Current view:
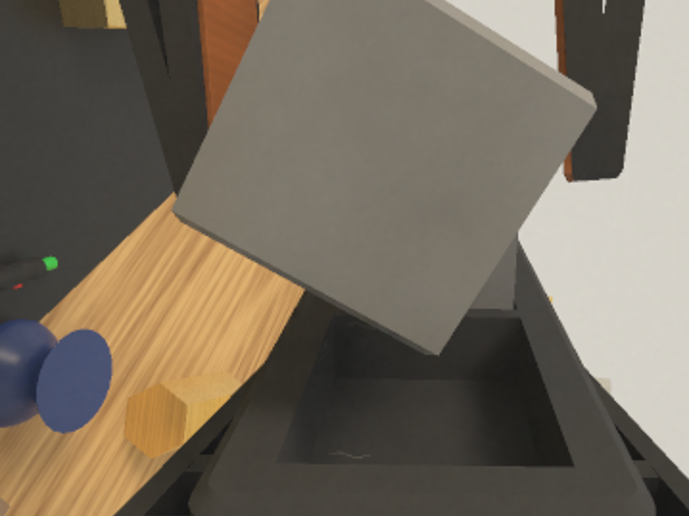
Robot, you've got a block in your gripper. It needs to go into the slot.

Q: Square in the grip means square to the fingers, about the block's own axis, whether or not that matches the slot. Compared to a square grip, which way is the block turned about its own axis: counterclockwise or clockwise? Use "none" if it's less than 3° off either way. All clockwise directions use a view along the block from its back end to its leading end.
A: counterclockwise

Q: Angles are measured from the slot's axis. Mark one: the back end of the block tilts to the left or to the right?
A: right

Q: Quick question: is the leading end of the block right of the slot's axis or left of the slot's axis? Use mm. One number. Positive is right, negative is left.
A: -10

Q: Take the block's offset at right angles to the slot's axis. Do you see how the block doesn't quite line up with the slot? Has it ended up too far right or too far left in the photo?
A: It's ended up too far left.

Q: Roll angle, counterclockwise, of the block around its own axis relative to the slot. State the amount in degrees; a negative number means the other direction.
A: -1

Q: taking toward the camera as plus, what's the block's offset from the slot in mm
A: -3 mm

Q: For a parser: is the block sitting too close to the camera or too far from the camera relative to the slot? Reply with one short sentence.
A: It is too far from the camera.

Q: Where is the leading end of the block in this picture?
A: (335, 245)

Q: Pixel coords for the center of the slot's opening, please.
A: (426, 373)

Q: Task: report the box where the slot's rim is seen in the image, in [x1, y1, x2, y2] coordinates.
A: [275, 315, 574, 467]

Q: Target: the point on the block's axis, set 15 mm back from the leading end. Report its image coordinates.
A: (403, 124)

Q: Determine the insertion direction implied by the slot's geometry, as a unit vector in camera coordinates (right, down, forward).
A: [-0.01, 0.95, 0.31]

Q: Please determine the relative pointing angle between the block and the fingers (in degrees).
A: 36

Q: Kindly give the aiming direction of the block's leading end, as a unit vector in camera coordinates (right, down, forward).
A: [-0.50, 0.83, 0.25]

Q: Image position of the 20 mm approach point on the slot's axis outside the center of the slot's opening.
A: (428, 200)

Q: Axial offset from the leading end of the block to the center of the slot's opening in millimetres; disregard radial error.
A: 14 mm

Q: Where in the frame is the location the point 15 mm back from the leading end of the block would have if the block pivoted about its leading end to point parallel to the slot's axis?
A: (330, 103)

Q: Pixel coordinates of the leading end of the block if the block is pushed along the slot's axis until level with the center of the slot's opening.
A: (339, 363)

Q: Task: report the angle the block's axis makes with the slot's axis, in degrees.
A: 29
